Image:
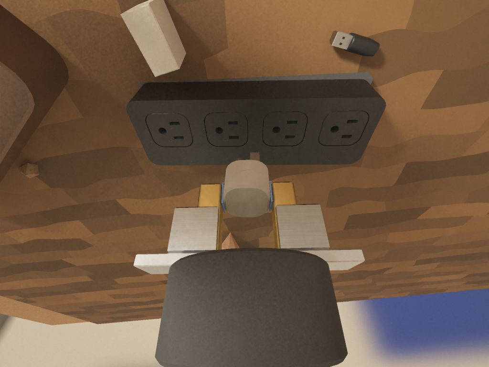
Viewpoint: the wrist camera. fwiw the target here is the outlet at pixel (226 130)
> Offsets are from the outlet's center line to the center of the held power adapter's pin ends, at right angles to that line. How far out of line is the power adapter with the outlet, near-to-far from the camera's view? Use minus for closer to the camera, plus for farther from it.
+7.0 mm

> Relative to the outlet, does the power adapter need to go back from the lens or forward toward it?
Forward toward the lens, 7.0 mm.

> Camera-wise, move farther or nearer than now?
Nearer

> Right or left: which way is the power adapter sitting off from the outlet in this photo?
right
